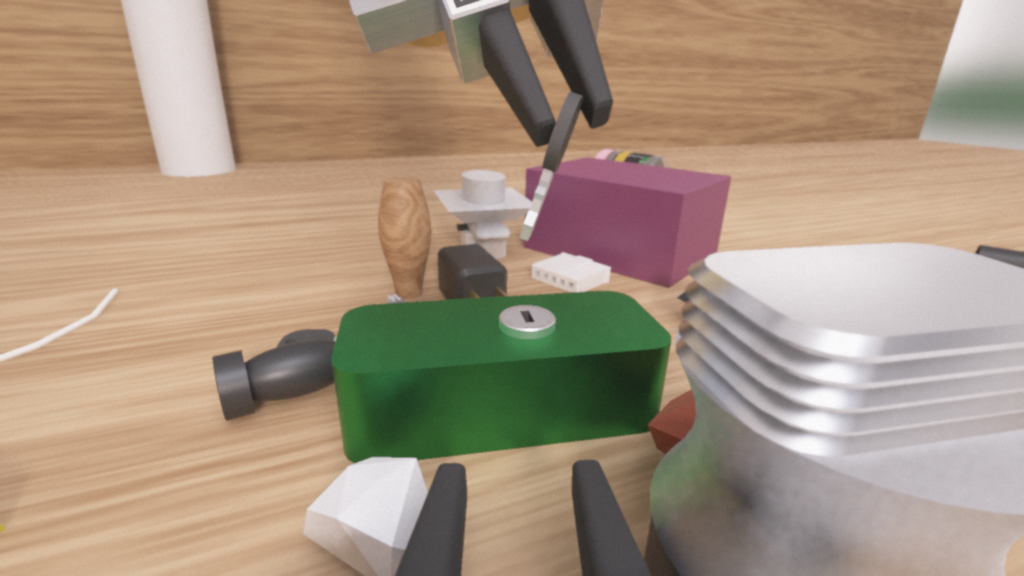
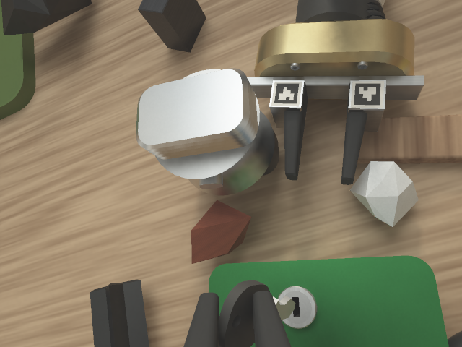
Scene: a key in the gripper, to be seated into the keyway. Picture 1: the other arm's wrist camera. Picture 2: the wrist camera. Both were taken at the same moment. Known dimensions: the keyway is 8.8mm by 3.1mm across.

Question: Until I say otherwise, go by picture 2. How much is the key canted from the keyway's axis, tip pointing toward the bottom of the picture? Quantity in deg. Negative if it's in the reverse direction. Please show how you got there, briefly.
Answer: Tip at (292, 305)
30 mm back along its center line: (248, 315)
If it were straight, that would be at (277, 311)
The difference has a component of 4.6 px toward the bottom of the picture
At about 3.41 px/mm, that's 4.6 / 3.41 = 1.3 mm
Its back end leans asin(1.3 / 30) = 2° that way, so its tip points toward the top of the picture
Final answer: -2

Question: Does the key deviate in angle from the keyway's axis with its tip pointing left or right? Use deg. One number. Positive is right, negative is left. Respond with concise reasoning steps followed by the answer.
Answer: Tip at (292, 305)
30 mm back along its center line: (248, 315)
If it were straight, that would be at (277, 311)
The difference has a component of 30.3 px left
At about 3.09 px/mm, that's 30.3 / 3.09 = 9.8 mm
Its back end leans asin(9.8 / 30) = 19° that way, so its tip points right
Final answer: +19

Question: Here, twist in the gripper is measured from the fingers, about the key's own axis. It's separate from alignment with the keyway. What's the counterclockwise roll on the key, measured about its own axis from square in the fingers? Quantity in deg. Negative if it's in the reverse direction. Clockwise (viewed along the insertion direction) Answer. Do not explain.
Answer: -21

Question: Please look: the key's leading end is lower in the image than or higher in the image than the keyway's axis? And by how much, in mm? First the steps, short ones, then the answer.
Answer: Tip at (292, 305), keyway at (296, 307)
Gap along the axis ≈ 27.3 mm
Pushed straight in, it lands at (301, 300)
Its miss has a component of 6.4 px toward the top of the picture
Scale that way ≈ 2.32 px/mm
Offset = 6.4 / 2.32 = 2.8 mm
Final answer: Higher, 2.8 mm

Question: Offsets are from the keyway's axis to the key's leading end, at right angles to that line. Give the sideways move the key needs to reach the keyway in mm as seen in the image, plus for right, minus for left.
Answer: -2.5 mm

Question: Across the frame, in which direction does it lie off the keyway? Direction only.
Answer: right

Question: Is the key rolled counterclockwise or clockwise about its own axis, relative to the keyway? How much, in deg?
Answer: Clockwise, 22°

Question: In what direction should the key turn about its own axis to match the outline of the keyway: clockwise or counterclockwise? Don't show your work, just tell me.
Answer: Counterclockwise
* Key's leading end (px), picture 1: (524, 238)
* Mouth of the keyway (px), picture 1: (527, 316)
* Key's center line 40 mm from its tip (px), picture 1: (573, 105)
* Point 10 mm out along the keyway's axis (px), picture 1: (528, 288)
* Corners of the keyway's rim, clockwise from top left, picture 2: (291, 297), (298, 297), (300, 317), (293, 317)
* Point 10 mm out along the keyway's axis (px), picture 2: (292, 308)
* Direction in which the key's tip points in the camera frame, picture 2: [0.61, 0.19, 0.77]
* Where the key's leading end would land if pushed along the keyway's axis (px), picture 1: (521, 320)
